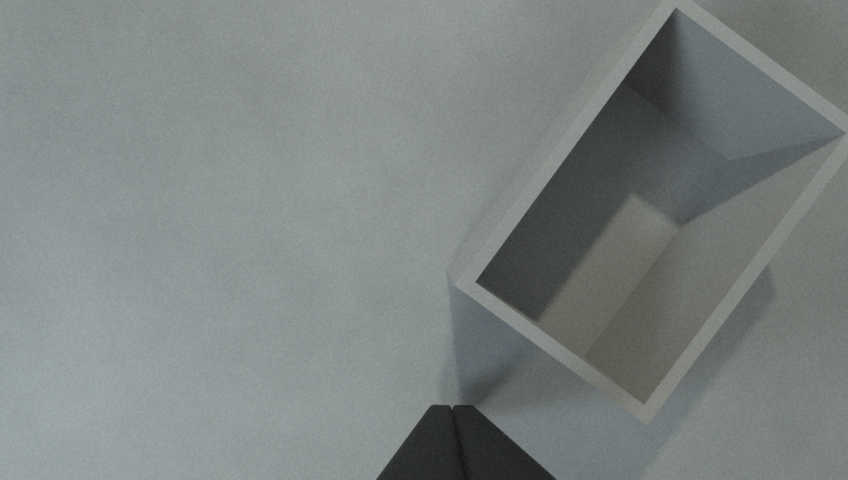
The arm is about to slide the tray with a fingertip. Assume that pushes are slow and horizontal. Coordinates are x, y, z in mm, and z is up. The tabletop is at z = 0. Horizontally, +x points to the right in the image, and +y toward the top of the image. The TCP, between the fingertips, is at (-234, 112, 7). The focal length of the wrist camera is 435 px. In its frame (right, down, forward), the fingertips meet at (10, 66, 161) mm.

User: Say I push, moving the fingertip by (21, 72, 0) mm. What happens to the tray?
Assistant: It slides, and turns clockwise by about 20° (seen from above).
